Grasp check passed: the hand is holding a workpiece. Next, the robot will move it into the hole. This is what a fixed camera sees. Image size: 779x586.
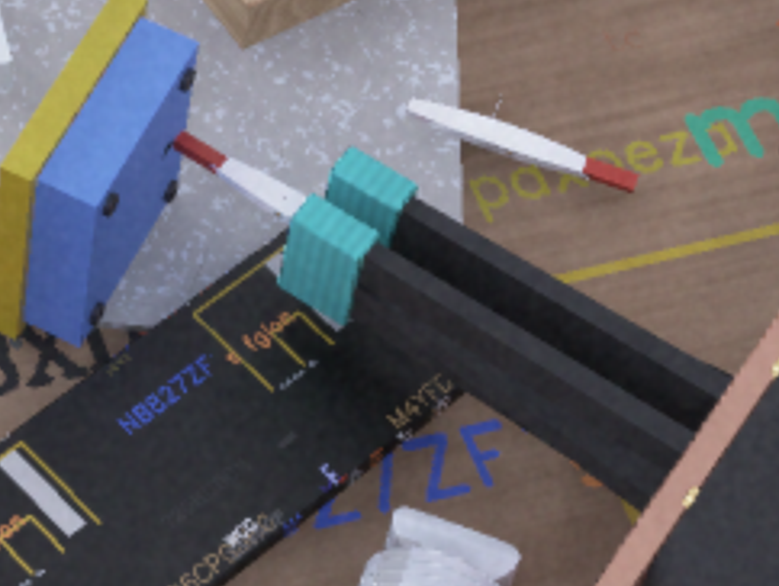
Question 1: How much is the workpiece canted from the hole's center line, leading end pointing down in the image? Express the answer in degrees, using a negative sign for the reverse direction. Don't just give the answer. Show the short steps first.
Leading end at [177, 138]
20 mm back along its center line: [262, 190]
If it were straight, that would be at [269, 179]
The difference has a component of 12.0 px down in the image
At about 5.07 px/mm, that's 12.0 / 5.07 = 2.4 mm
Its tail end leans asin(2.4 / 20) = 7° that way, so its leading end points up in the image
So: -7
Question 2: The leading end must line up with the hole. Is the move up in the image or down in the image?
down
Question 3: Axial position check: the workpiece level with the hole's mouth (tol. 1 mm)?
yes
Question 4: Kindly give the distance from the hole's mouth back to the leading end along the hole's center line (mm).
0.4 mm
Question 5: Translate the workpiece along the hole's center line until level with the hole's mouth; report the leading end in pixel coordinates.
[175, 137]
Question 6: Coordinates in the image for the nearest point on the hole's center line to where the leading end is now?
[170, 148]
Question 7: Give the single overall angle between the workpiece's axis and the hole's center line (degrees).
8°
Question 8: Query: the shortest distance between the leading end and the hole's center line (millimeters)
3.9 mm
